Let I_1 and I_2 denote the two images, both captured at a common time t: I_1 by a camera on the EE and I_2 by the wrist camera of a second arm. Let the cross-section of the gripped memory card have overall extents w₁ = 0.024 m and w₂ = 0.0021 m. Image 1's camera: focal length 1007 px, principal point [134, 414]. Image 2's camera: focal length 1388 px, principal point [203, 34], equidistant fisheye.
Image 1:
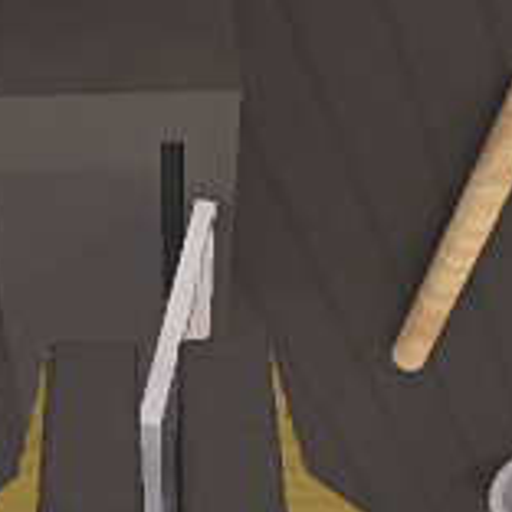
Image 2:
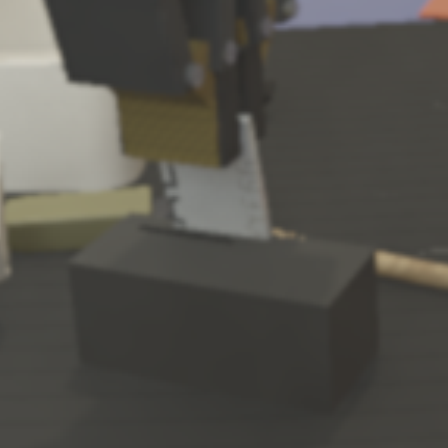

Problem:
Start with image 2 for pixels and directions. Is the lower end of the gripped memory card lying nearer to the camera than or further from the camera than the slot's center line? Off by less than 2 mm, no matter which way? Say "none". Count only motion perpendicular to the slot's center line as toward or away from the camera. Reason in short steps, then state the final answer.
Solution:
Image 2: leading end at [222, 230], slot at [185, 234]
Image 1: leading end at [203, 275], slot at [172, 227]
Let g be the gap along the axis, d the offset away from image 2's camera, and s the offset to the right in image 2
s ≈ 8.5 mm
In image 2 it looks 0.2 mm out along the axis: 0.9 g + 0.43 d - 0.01 s = 0.2
In image 1 it looks 3.6 mm across the axis (right is positive): 0.89 d + 0.46 s = 3.6
Solving: g = 0.5 mm, d = -0.3 mm
Answer: none
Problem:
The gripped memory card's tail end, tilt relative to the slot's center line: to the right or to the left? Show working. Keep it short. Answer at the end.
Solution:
Leading end at [222, 230]
10 mm back along its center line: [215, 195]
If it were straight, that would be at [219, 191]
The difference has a component of 4.8 px to the left
At about 4.42 px/mm, that's 4.8 / 4.42 = 1.1 mm
Its tail end leans asin(1.1 / 10) = 6° that way, so its leading end points to the right
Answer: Left
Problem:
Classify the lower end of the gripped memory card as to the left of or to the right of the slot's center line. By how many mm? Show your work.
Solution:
Leading end at [222, 230], slot at [185, 234]
Gap along the axis ≈ 0.4 mm
Pushed straight in, it lands at [222, 232]
Its miss has a component of 37.2 px to the right
Scale that way ≈ 4.36 px/mm
Offset = 37.2 / 4.36 = 8.5 mm
Answer: Right, 8.5 mm
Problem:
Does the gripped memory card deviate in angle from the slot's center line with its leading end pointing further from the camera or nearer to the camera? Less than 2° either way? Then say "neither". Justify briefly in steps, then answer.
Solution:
Leading end at [222, 230]
10 mm back along its center line: [215, 195]
If it were straight, that would be at [219, 191]
The difference has a component of 3.1 px nearer to the camera
At about 1.76 px/mm, that's 3.1 / 1.76 = 1.8 mm
Its tail end leans asin(1.8 / 10) = 10° that way, so its leading end points further from the camera
Answer: Further
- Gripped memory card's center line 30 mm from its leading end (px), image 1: [155, 476]
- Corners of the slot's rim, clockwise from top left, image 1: [160, 142], [184, 141], [182, 298], [162, 299]
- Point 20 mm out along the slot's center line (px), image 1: [176, 358]
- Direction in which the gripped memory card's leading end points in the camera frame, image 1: [0.21, -0.78, 0.58]
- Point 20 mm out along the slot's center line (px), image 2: [178, 154]
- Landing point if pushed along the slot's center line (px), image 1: [203, 272]
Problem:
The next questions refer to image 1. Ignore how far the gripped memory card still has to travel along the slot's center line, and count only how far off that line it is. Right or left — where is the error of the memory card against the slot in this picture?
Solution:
Right
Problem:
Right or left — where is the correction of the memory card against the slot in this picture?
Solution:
Left
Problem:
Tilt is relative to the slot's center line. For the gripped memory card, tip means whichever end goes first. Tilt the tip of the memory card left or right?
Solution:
Left
